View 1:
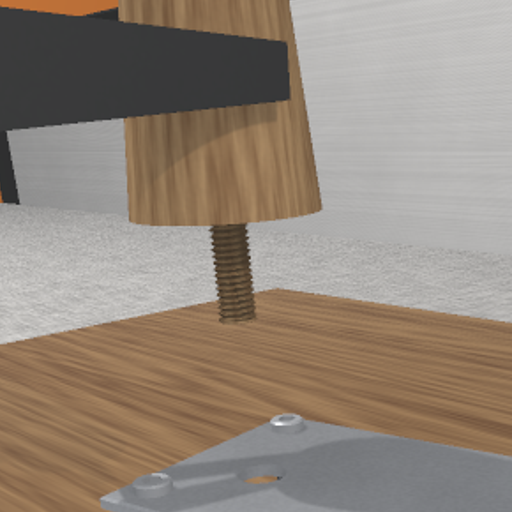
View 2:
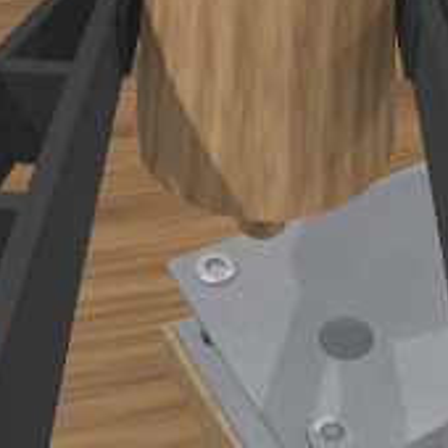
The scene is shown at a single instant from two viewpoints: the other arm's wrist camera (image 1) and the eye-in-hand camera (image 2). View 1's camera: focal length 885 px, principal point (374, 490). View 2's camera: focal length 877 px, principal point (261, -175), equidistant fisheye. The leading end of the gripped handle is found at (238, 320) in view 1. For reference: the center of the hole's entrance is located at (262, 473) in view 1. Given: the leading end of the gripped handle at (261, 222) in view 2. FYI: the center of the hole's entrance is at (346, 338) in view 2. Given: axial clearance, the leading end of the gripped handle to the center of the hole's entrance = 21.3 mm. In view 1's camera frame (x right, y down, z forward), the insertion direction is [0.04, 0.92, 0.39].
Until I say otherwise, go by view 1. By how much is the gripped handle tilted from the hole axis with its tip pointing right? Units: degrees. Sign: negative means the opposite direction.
0
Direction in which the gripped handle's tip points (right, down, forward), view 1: [0.04, 0.91, 0.40]
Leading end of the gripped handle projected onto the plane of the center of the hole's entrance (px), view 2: (260, 323)
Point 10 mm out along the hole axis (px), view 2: (352, 294)
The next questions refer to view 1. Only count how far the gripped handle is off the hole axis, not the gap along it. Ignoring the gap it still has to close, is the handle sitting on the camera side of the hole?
No
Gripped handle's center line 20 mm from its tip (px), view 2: (265, 99)
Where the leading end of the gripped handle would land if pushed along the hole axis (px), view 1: (251, 448)
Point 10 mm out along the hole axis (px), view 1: (256, 411)
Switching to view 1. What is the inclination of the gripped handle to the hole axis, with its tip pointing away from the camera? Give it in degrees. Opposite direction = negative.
+1
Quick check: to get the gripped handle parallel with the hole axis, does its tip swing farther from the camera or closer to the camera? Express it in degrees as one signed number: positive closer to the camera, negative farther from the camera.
+1
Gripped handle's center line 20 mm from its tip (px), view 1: (224, 185)
